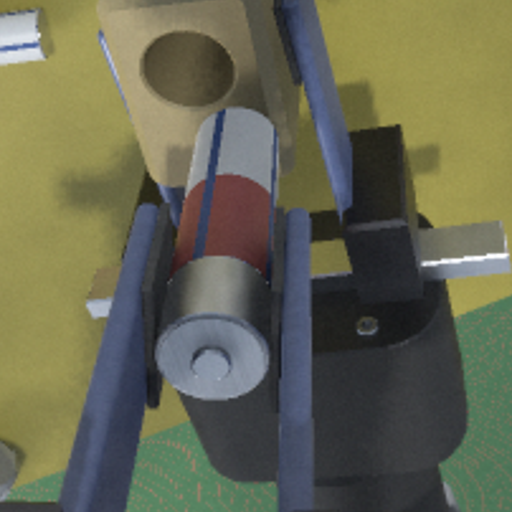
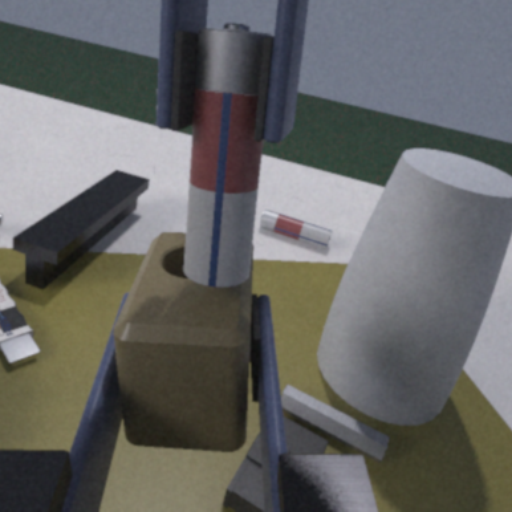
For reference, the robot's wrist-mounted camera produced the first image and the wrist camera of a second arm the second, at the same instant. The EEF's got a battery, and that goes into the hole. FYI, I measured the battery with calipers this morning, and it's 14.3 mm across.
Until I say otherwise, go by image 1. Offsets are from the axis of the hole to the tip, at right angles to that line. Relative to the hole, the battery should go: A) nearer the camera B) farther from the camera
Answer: A
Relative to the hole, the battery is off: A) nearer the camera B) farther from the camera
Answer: B
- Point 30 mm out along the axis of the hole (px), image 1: (157, 193)
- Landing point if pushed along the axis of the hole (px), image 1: (240, 125)
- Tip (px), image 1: (237, 142)
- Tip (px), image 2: (216, 272)
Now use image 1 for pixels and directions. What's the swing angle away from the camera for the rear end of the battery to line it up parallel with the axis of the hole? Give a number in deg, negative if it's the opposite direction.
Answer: 8
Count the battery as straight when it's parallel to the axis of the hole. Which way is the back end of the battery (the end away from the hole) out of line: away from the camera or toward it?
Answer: Toward it
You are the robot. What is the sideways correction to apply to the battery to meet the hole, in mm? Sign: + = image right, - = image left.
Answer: -10.8 mm
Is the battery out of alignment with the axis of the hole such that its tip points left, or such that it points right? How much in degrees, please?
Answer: Left, 1 deg
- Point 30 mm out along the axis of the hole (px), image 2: (191, 142)
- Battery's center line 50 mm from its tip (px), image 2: (236, 31)
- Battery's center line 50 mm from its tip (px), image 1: (212, 359)
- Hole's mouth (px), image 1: (188, 71)
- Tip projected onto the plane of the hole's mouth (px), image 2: (216, 290)
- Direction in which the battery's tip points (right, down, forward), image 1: [0.02, -0.41, 0.91]
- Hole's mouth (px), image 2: (194, 259)
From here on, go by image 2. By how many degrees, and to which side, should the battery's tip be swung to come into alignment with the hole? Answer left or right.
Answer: 5 degrees, right
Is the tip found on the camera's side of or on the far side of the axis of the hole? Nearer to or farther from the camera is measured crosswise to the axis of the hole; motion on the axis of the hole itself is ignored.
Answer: Camera's side
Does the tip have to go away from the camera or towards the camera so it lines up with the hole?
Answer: Away
